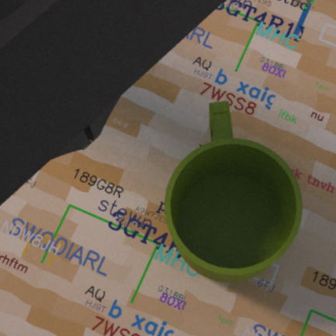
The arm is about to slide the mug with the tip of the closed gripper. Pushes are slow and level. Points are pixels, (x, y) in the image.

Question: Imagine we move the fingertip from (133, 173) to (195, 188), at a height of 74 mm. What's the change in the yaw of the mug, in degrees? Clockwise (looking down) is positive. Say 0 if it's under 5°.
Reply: 0
